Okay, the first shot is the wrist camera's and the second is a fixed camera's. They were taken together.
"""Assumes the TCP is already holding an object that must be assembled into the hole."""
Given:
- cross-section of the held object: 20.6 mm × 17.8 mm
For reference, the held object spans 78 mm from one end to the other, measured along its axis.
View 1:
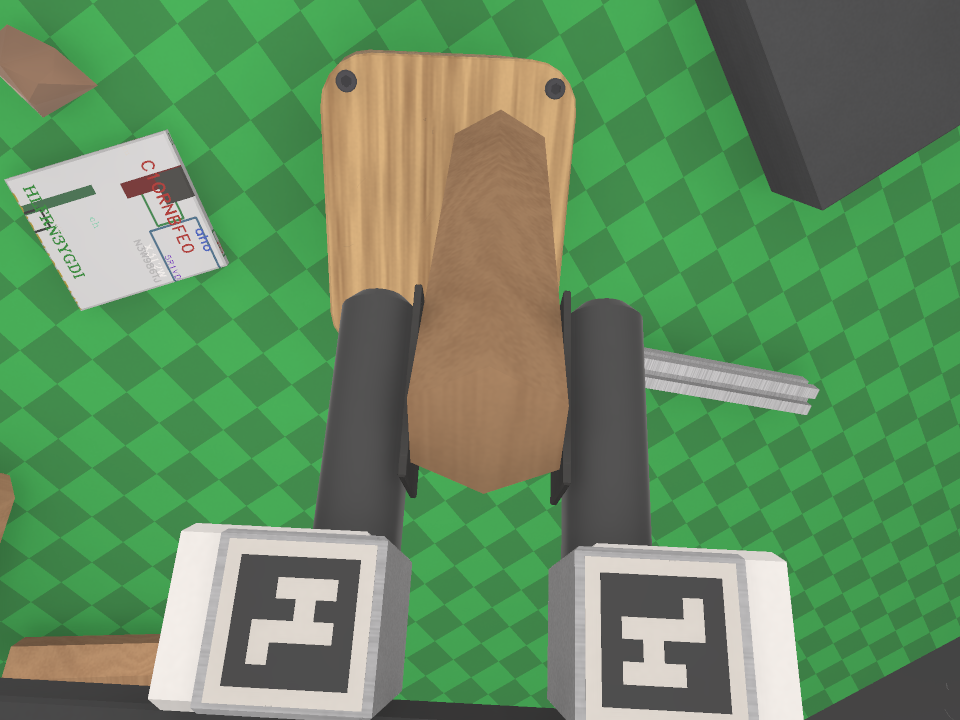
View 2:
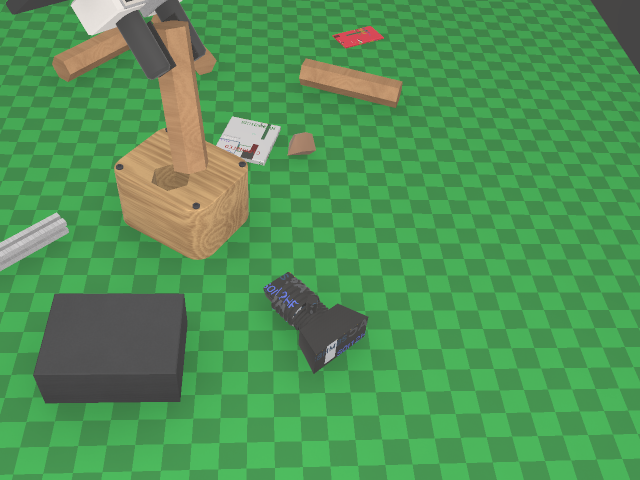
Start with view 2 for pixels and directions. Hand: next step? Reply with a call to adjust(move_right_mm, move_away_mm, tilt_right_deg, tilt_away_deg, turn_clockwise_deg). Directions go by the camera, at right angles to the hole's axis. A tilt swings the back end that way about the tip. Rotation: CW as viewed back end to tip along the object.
adjust(-12.0, 7.3, 3, -17, 2)
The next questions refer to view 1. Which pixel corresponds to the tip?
(498, 160)
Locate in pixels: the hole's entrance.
(497, 213)
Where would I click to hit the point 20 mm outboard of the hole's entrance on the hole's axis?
(514, 236)
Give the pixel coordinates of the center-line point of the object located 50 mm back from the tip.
(492, 298)
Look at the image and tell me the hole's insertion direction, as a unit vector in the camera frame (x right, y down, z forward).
[-0.15, -0.42, 0.89]
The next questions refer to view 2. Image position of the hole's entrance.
(171, 177)
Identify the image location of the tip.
(191, 166)
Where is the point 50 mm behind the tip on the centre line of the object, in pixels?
(177, 79)
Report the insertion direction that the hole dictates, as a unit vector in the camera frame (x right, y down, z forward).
[-0.07, 0.68, 0.73]
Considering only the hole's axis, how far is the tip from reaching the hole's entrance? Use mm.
13 mm
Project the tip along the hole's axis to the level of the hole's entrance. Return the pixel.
(193, 183)
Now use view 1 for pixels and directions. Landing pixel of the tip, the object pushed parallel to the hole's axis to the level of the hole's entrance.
(487, 150)
